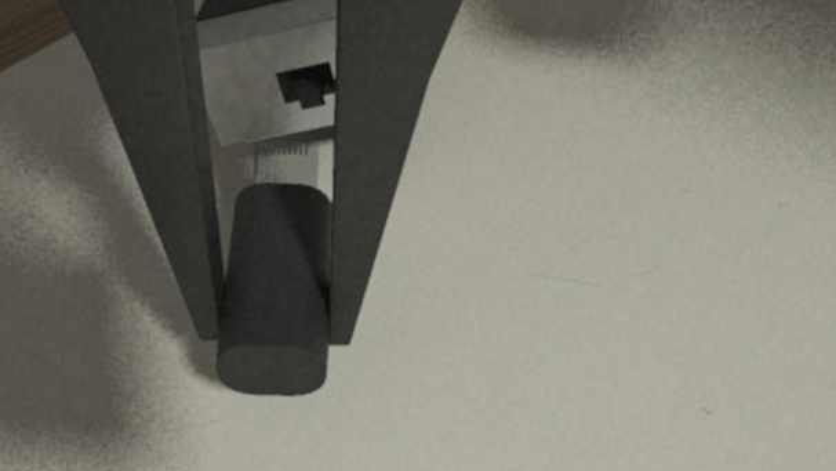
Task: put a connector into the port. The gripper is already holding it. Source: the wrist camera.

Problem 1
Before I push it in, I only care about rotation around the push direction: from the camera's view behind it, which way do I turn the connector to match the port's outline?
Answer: Counterclockwise
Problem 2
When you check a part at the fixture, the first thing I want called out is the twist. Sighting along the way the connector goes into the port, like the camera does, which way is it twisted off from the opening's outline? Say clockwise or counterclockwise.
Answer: clockwise
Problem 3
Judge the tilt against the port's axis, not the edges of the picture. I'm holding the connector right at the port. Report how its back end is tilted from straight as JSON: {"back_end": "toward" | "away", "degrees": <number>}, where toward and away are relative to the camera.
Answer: {"back_end": "away", "degrees": 9}
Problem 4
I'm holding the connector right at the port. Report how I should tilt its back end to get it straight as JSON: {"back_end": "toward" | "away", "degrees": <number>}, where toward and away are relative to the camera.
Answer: {"back_end": "toward", "degrees": 9}
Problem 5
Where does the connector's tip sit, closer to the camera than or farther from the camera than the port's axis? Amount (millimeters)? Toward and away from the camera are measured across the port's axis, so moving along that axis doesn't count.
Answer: 1 mm closer
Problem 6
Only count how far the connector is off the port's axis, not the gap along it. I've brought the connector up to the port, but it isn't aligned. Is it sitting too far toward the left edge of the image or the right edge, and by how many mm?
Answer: The left edge, 1 mm
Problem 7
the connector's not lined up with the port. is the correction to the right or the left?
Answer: to the right
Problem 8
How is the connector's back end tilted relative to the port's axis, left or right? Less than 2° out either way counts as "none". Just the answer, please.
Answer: right
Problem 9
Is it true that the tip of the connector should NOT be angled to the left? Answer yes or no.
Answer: yes
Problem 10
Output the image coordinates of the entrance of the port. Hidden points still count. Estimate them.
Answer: (306, 82)
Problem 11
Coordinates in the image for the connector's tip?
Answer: (288, 154)
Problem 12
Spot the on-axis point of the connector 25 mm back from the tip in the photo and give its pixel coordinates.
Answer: (281, 249)
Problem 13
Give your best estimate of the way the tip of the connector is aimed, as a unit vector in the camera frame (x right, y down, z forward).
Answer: [0.00, -0.81, 0.58]
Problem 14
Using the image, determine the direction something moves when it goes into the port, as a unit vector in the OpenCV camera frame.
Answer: [0.03, -0.70, 0.71]
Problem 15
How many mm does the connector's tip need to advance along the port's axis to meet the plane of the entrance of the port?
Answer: 33 mm
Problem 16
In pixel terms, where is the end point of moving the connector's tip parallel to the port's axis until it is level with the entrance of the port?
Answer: (303, 77)
